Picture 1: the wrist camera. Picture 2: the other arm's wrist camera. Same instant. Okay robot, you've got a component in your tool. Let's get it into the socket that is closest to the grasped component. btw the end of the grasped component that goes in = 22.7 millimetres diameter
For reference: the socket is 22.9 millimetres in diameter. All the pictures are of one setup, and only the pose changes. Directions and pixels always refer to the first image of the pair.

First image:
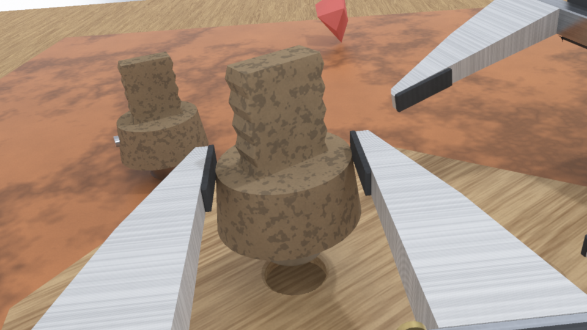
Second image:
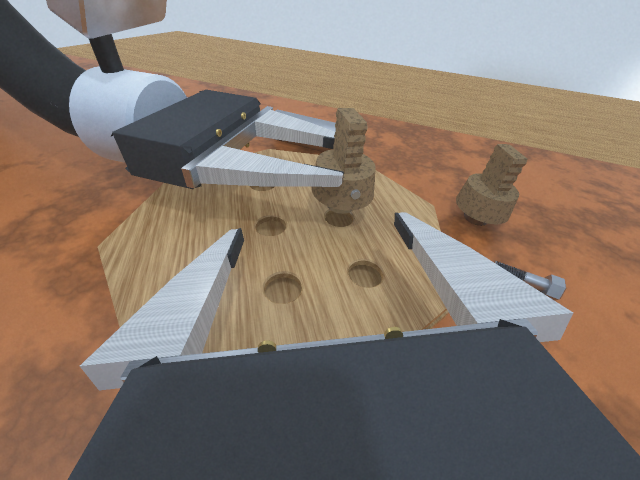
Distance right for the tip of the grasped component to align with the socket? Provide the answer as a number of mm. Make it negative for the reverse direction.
0.0

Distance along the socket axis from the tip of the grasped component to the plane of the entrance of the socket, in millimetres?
11.7 mm

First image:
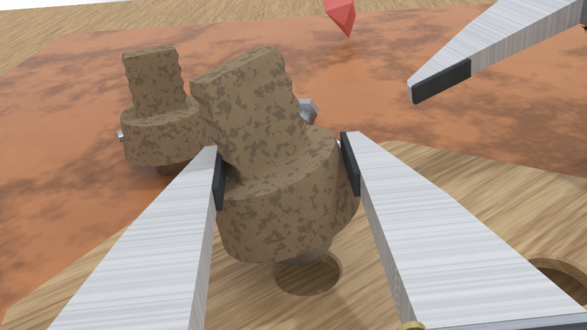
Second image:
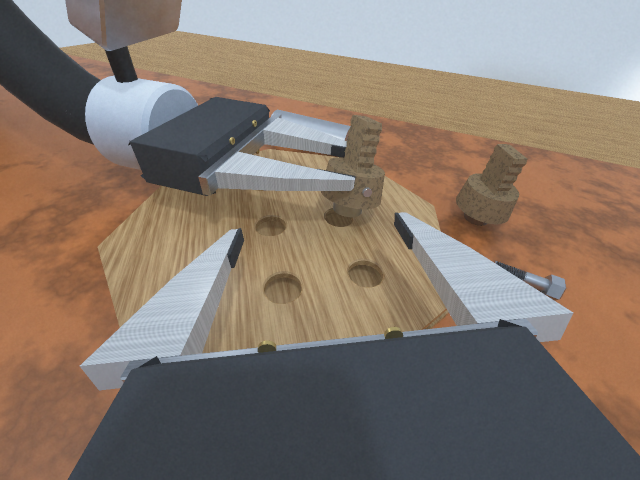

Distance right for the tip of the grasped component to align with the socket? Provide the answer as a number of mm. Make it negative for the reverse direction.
0.6

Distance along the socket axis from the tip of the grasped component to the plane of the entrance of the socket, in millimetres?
7.1 mm

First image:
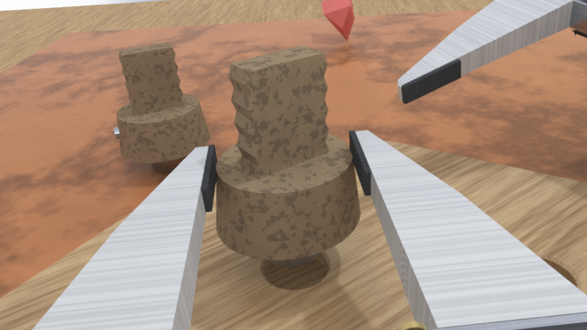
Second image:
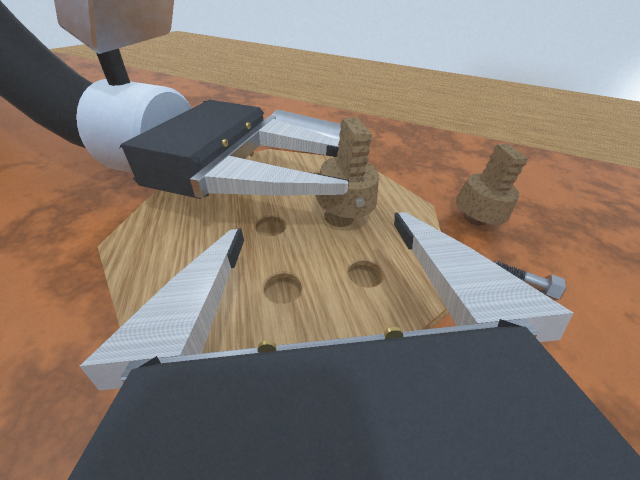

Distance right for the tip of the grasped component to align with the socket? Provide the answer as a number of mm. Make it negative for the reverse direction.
0.9

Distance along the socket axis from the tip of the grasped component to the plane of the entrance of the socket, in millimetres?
5.9 mm

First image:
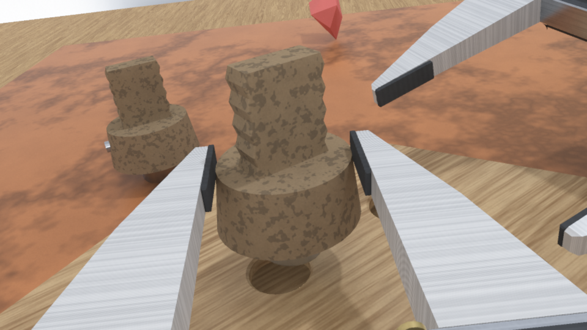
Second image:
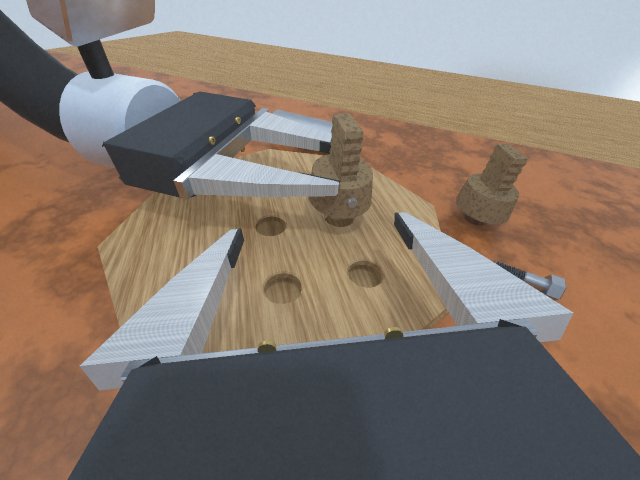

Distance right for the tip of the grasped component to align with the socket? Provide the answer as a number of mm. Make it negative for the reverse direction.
-6.0

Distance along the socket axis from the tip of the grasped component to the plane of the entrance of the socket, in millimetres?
10.5 mm
